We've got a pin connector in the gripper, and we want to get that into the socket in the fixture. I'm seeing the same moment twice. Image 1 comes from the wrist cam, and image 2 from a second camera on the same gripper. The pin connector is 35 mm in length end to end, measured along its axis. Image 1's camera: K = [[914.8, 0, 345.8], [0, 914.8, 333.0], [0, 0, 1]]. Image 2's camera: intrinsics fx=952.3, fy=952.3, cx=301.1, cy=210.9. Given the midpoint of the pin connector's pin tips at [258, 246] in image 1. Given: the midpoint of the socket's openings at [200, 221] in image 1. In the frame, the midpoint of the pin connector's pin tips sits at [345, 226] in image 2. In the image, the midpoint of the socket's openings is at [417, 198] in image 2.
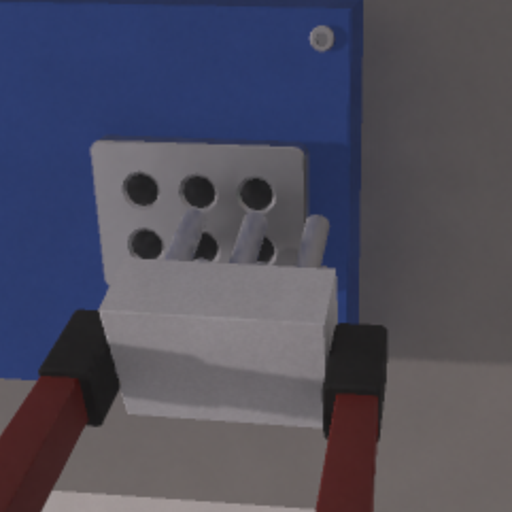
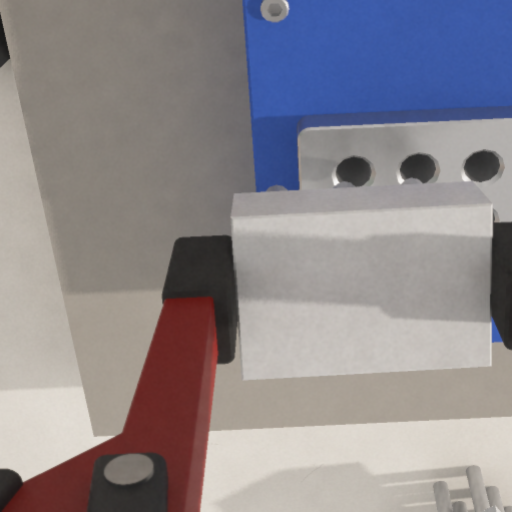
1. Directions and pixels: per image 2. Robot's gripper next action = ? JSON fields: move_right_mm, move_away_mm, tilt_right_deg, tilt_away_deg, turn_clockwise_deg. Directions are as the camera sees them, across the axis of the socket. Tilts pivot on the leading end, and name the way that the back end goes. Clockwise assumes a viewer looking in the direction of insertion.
{"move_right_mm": 13.9, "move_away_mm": 3.7, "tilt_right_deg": -4, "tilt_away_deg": 18, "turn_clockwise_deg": 0}
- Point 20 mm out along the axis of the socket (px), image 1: [173, 253]
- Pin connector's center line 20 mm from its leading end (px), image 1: [237, 313]
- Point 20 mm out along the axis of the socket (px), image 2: [432, 261]
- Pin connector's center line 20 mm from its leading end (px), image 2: [355, 261]
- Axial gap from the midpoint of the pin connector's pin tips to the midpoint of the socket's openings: 10.2 mm
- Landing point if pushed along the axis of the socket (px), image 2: [341, 196]
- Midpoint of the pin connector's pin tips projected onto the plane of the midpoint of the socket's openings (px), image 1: [268, 230]
